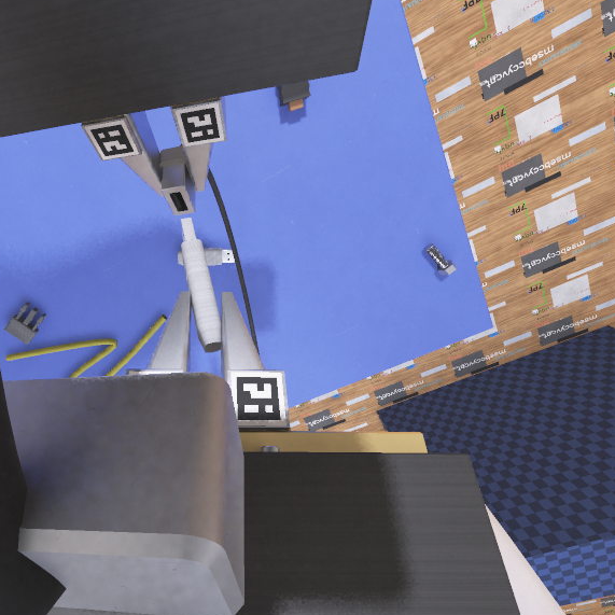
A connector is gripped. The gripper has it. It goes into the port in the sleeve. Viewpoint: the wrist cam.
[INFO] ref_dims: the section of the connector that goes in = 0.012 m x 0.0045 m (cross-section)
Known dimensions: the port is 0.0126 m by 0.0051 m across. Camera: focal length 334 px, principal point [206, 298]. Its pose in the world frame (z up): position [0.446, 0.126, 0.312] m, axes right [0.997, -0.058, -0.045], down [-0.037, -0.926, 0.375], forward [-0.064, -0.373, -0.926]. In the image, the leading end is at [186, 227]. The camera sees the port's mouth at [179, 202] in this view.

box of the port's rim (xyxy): [168, 191, 188, 211]
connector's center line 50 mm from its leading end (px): [211, 338]
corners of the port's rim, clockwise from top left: [168, 193], [180, 191], [188, 210], [178, 211]
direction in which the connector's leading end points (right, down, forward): [-0.20, -0.88, 0.43]
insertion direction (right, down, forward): [-0.01, -0.91, 0.41]
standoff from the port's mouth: 16.7 mm
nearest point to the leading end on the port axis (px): [178, 232]
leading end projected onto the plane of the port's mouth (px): [187, 195]
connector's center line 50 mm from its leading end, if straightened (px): [184, 342]
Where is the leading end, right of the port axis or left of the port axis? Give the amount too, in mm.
right, 3.6 mm
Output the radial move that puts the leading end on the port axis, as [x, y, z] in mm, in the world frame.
[-4.2, -2.7, -2.6]
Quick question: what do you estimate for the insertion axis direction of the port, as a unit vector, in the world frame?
[0.00, 0.69, -0.72]
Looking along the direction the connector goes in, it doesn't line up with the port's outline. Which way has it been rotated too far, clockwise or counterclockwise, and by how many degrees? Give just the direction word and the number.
clockwise 14
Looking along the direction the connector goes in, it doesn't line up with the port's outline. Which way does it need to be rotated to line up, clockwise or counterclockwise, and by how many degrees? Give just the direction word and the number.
counterclockwise 14
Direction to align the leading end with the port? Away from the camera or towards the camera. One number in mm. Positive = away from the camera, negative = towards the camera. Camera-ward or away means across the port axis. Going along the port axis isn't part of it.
4.3
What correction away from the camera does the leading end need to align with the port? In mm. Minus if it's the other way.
4.3
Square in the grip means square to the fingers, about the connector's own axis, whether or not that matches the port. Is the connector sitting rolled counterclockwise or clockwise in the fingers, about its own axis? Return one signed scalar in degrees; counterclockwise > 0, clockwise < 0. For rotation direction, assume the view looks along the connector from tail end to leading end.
0
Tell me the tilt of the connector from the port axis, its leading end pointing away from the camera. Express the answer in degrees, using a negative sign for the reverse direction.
3
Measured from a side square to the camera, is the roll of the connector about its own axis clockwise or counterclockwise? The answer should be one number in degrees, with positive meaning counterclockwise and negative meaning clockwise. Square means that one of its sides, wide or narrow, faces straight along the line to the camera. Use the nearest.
-5
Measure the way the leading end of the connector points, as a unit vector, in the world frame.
[-0.19, 0.66, -0.72]
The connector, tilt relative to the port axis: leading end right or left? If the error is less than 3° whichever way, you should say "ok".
left
